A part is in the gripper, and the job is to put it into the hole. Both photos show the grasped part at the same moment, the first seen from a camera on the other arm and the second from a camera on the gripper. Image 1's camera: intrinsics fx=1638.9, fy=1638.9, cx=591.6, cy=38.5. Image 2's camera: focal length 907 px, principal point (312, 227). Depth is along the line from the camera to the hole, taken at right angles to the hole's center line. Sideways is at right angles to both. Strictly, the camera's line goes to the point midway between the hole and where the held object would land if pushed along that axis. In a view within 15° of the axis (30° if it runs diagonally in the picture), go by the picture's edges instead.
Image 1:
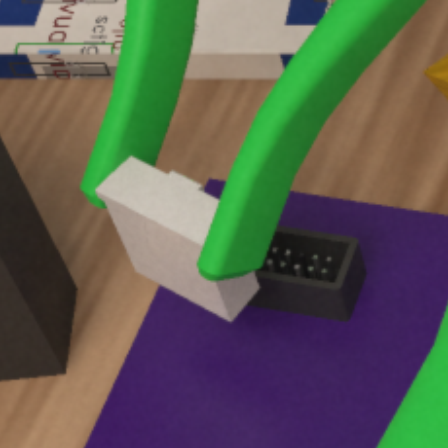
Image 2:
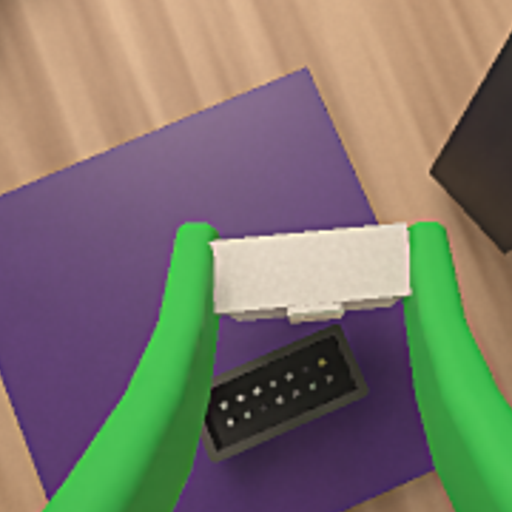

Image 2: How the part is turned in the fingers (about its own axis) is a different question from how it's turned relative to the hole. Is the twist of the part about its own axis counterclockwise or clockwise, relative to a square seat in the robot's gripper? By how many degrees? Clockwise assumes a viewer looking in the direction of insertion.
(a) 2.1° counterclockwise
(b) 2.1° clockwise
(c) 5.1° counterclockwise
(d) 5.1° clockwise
c

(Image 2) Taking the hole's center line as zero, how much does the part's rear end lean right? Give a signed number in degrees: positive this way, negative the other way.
-0.1

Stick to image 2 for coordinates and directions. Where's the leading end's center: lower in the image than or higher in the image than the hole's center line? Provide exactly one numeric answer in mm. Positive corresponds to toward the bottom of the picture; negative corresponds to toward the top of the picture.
-14

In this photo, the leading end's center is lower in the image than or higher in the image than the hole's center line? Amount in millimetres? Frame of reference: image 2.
higher, 14 mm

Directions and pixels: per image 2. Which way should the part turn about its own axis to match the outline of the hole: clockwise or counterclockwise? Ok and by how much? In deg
counterclockwise, 18.1°

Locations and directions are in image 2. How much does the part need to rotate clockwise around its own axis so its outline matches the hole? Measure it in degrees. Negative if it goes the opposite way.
-18.1

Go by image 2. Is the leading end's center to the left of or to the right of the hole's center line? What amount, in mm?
right, 5 mm

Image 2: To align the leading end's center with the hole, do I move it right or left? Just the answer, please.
left
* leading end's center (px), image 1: (197, 280)
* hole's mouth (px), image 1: (284, 253)
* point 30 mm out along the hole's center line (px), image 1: (248, 145)
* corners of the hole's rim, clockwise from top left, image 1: (234, 224), (350, 243), (334, 282), (217, 263)
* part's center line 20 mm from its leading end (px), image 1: (169, 210)
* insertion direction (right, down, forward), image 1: [0.05, 0.67, 0.74]
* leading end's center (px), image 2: (311, 286)
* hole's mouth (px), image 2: (276, 392)
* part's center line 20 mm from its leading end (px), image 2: (311, 270)
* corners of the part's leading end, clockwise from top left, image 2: (234, 265), (384, 251), (390, 306), (238, 321)
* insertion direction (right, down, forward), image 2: [0.00, 0.15, 0.99]
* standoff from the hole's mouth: 5 mm
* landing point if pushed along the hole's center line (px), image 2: (311, 289)
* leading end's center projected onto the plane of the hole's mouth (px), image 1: (204, 297)
